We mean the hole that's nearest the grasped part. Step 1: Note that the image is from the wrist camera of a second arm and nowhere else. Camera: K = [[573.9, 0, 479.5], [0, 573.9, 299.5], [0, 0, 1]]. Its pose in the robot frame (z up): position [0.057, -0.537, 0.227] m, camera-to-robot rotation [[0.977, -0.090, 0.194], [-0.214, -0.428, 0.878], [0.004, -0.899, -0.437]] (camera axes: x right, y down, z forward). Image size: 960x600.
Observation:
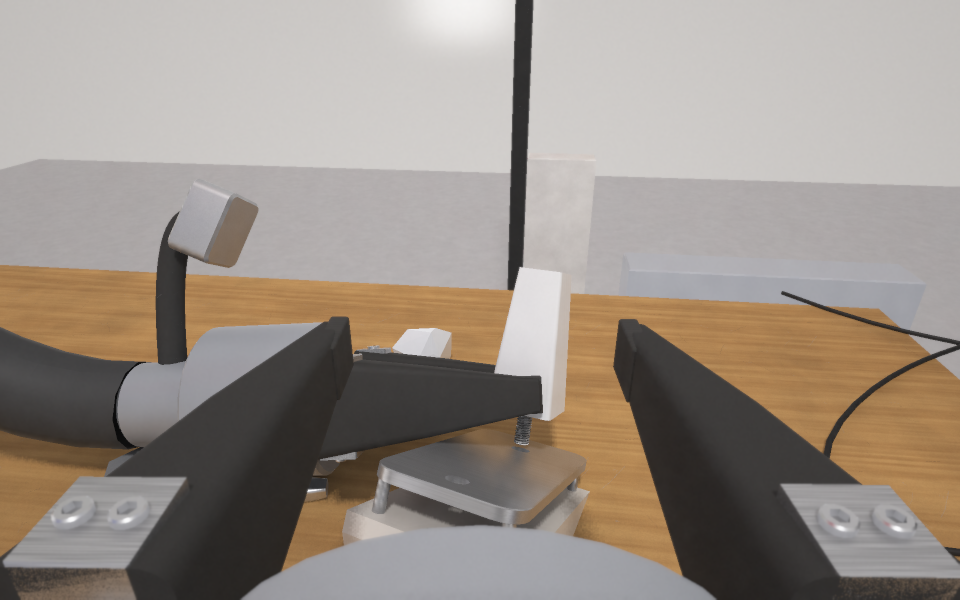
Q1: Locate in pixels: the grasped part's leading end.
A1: (521, 443)

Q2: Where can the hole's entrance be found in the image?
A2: (520, 449)

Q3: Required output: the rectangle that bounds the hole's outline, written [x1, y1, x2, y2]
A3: [511, 446, 529, 452]

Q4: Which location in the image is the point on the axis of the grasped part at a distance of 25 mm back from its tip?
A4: (528, 395)

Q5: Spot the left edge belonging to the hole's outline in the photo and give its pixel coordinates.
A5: (511, 447)

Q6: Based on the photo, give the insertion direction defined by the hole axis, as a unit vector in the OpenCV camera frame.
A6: [-0.21, 0.98, -0.03]

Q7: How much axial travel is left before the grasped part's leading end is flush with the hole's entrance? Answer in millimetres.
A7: 2.2 mm

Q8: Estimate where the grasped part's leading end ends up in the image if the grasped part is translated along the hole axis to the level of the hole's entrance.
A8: (520, 447)

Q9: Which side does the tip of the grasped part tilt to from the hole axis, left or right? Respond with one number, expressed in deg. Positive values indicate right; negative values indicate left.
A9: 3.5

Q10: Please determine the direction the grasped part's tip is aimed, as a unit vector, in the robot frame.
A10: [-0.22, -0.36, -0.90]

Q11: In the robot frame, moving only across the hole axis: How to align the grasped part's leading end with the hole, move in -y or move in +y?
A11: -y

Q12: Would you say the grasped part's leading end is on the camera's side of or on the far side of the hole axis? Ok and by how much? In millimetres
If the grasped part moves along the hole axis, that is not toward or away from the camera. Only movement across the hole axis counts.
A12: Hard to tell from this view: probably between 2.0 mm to the far side and 13.0 mm to the far side. I'd look again from closer, or from another side.

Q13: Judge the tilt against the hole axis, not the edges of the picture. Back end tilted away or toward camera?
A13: toward

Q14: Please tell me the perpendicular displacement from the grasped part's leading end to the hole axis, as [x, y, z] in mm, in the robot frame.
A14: [-1.2, -4.3, 2.4]

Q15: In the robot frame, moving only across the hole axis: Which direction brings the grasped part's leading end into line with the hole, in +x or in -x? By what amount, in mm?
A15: 1.2 mm -x

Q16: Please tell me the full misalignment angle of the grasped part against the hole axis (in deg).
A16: 5.4
